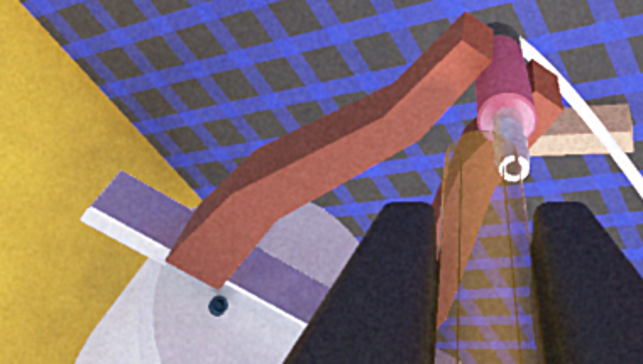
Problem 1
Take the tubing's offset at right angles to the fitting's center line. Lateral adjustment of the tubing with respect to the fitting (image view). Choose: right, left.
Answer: Right
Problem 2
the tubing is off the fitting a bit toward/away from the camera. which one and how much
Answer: toward, 7.2 mm
